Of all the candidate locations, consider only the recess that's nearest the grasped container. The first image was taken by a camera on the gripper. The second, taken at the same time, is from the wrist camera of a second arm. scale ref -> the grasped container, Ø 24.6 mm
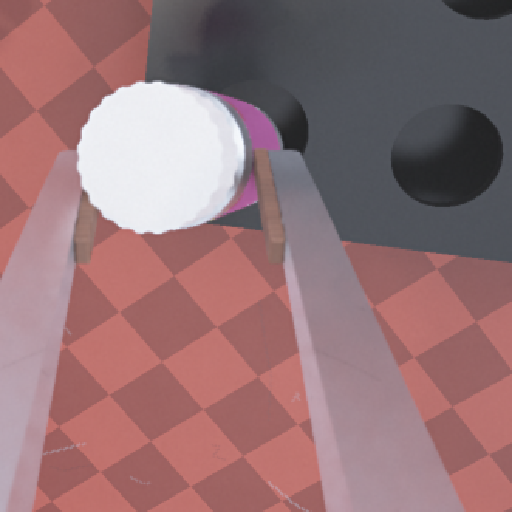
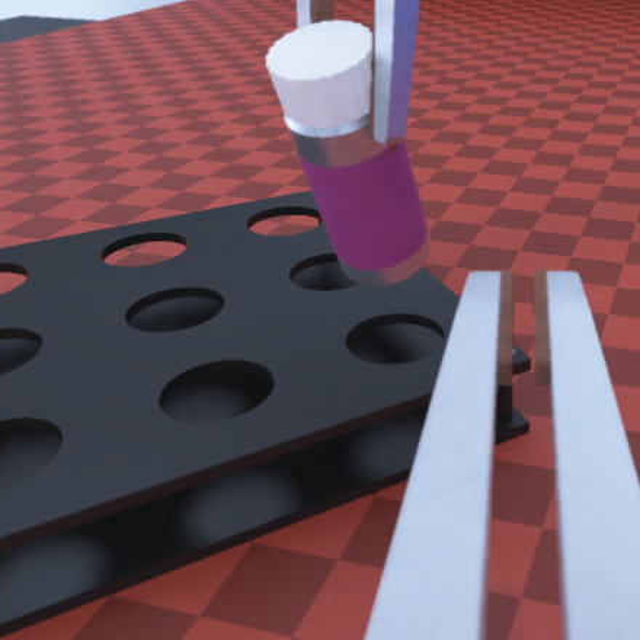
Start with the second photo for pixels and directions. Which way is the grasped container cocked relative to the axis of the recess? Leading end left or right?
right
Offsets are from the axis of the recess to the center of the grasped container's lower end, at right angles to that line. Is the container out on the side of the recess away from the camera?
No
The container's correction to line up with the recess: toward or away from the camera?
Away
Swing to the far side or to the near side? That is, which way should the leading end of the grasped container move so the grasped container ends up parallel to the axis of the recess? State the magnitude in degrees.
18.7° to the near side
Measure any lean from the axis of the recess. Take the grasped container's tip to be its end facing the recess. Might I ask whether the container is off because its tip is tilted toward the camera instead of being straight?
No
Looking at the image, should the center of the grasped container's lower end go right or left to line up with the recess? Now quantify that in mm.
0.8 mm right
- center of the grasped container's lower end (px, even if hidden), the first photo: (231, 154)
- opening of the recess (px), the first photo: (254, 132)
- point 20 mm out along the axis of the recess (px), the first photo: (255, 157)
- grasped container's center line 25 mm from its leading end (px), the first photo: (206, 155)
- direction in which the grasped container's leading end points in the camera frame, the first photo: [0.26, 0.01, 0.97]
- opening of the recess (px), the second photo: (395, 337)
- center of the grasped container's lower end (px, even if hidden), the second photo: (387, 256)
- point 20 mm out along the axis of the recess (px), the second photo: (391, 276)
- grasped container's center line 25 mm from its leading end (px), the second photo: (364, 186)
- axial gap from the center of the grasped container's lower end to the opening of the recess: 29.5 mm
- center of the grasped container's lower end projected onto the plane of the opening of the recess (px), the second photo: (393, 350)
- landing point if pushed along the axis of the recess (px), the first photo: (233, 117)
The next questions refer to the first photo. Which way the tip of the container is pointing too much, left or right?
It points too much to the right.
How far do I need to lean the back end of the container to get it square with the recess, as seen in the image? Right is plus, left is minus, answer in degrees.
10.6°
